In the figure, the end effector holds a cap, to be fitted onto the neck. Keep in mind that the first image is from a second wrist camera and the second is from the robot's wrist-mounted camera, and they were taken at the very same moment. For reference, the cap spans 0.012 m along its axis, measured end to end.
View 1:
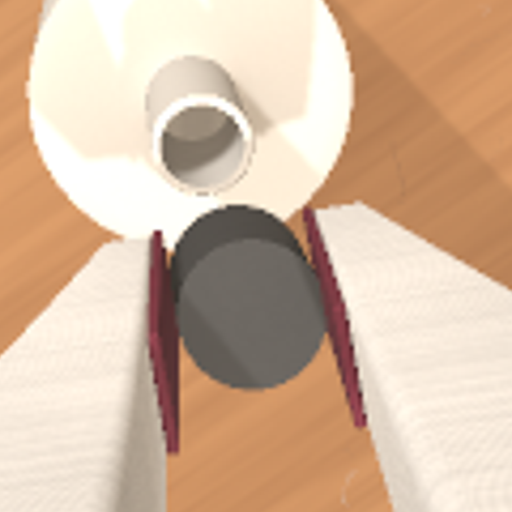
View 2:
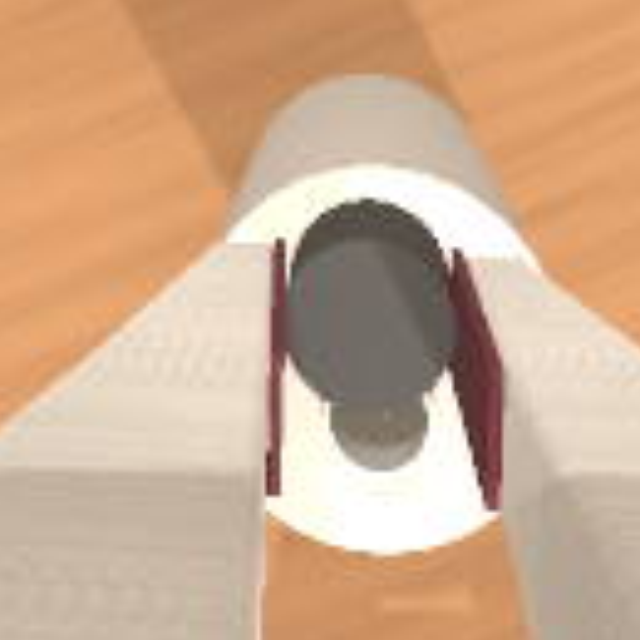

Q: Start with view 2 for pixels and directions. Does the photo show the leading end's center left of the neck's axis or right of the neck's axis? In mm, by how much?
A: Left, 0.3 mm

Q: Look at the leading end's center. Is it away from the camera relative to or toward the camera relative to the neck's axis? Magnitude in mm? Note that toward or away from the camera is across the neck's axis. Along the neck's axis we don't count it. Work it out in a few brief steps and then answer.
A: View 2: leading end at (369, 277), neck at (378, 421)
View 1: leading end at (237, 272), neck at (202, 146)
Let g be the gap along the axis, d the offset away from view 2's camera, and s the offset to the right in view 2
s ≈ -0.3 mm
In view 2 it looks -12.6 mm out along the axis: 0.32 g + 0.95 d = -12.6
In view 1 it looks 14.0 mm out along the axis: 0.33 g - 0.94 d + 0.02 s = 14.0
Solving: g = 2.4 mm, d = -14.1 mm
Answer: Toward, 14.1 mm

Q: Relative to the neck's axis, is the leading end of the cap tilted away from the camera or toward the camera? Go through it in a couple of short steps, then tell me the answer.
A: Leading end at (369, 277)
10 mm back along its center line: (367, 316)
If it were straight, that would be at (370, 306)
The difference has a component of 10.1 px away from the camera
At about 11.58 px/mm, that's 10.1 / 11.58 = 0.9 mm
Its back end leans asin(0.9 / 10) = 5° that way, so its leading end points toward the camera
Answer: Toward
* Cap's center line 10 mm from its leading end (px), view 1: (249, 305)
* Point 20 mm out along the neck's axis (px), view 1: (218, 216)
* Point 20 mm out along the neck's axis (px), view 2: (382, 506)
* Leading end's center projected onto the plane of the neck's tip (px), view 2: (369, 271)
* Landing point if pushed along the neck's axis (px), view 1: (235, 263)
